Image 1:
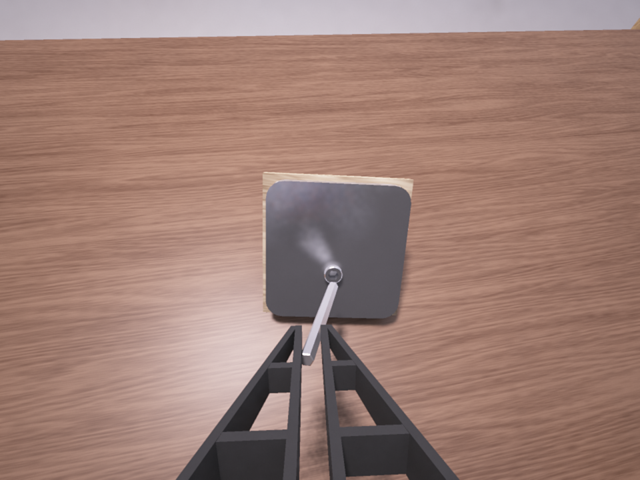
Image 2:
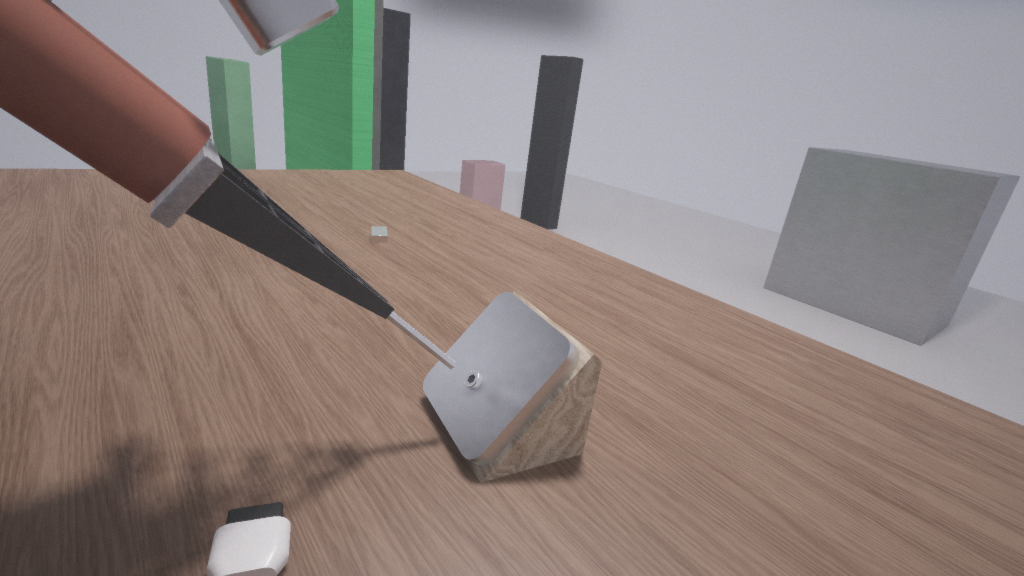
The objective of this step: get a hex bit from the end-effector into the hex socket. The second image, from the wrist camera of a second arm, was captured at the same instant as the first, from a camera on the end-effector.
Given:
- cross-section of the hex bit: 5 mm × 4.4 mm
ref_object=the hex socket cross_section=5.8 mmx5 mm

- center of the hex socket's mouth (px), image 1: [333, 275]
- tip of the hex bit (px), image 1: [333, 285]
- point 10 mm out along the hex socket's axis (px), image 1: [334, 282]
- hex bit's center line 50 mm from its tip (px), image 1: [313, 340]
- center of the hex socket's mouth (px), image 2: [471, 378]
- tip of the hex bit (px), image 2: [453, 365]
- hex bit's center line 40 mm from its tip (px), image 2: [395, 319]
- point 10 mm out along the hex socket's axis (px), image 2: [459, 370]
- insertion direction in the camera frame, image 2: [0.58, 0.55, 0.60]
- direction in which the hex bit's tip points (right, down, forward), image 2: [0.66, 0.63, 0.41]
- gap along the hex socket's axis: 13.9 mm
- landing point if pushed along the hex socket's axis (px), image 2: [470, 377]
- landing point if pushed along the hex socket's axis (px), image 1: [331, 275]
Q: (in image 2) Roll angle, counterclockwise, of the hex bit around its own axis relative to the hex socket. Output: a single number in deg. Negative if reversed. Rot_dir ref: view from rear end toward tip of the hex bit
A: 3
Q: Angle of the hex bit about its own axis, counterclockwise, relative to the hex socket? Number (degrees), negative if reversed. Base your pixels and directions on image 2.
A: 3
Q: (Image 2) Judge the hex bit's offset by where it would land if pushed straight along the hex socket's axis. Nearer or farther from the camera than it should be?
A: farther
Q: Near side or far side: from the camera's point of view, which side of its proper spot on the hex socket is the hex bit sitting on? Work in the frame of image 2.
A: Far side
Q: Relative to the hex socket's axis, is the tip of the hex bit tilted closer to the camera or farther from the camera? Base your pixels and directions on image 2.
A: closer
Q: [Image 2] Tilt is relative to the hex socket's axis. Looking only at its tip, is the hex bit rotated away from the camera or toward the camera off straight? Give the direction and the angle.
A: Toward the camera, 12°
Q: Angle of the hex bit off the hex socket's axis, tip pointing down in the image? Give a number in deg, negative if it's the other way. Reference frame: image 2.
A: 3
